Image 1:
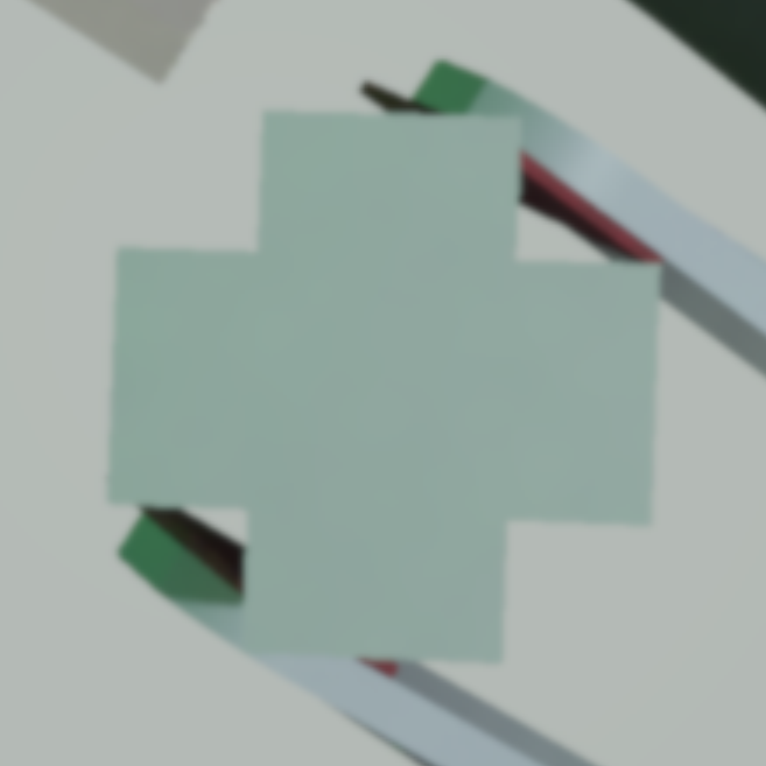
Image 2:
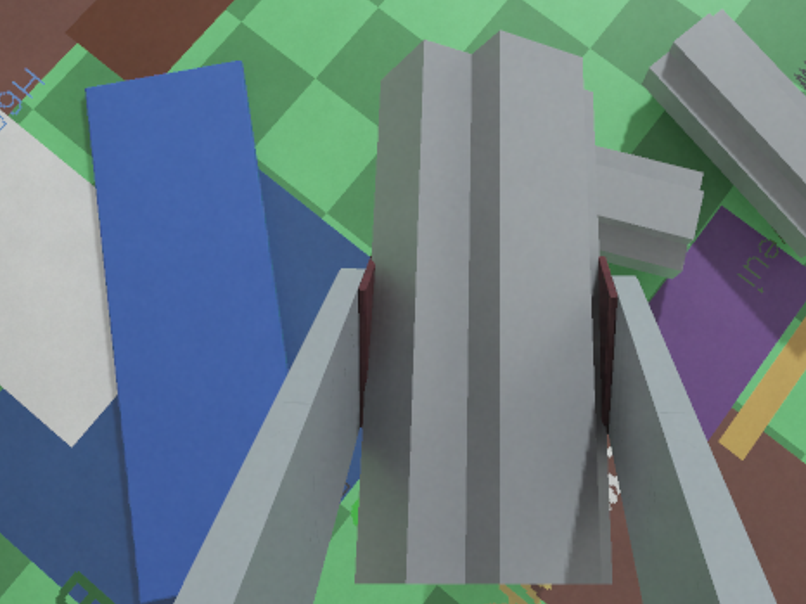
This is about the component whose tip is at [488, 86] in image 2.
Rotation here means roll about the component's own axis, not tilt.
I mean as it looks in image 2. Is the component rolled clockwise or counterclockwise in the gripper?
Clockwise
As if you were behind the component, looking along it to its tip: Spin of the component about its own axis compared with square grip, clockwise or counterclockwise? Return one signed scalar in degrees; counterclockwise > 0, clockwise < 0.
-31
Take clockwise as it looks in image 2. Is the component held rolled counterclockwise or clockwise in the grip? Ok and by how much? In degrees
Clockwise, 31 degrees
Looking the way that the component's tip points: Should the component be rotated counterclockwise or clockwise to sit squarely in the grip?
Counterclockwise
